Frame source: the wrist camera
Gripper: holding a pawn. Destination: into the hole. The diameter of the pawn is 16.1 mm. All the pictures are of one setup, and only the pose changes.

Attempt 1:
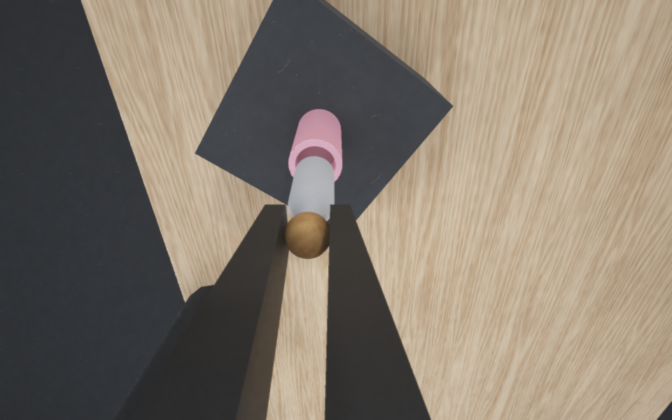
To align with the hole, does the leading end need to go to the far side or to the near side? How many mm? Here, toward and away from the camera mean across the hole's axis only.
6 mm to the far side
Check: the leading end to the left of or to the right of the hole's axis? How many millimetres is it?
0 mm
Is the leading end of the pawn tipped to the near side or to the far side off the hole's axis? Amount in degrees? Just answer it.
0 deg
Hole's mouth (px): x=315, y=165

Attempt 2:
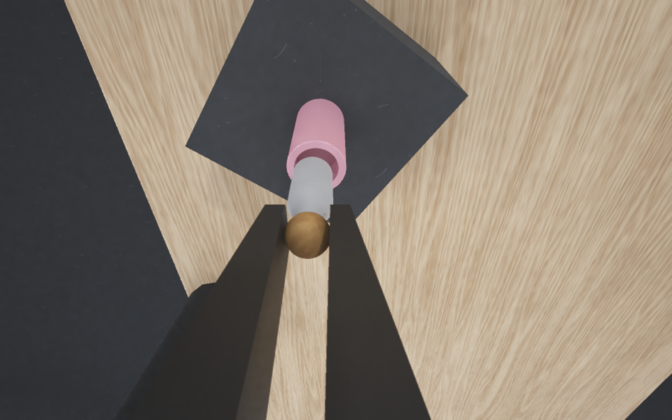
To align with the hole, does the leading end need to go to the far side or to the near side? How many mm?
1 mm to the far side
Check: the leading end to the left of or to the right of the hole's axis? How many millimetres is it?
1 mm left
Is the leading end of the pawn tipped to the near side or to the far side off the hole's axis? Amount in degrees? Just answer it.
6 deg to the far side
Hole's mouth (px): x=316, y=168

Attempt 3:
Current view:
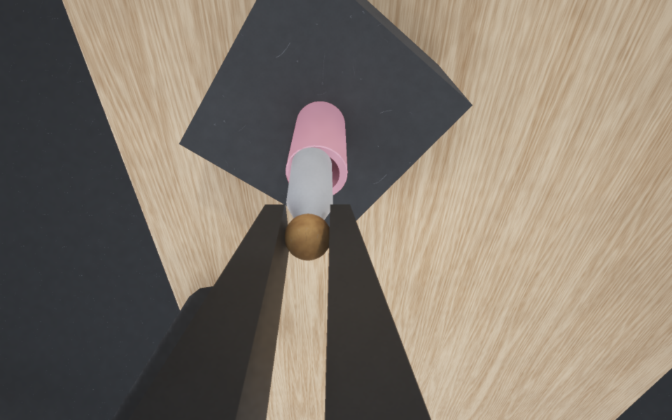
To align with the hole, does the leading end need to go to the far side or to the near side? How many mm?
4 mm to the far side
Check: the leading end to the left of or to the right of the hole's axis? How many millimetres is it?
2 mm left
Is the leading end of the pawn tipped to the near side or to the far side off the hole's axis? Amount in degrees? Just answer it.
1 deg to the near side
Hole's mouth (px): x=316, y=173
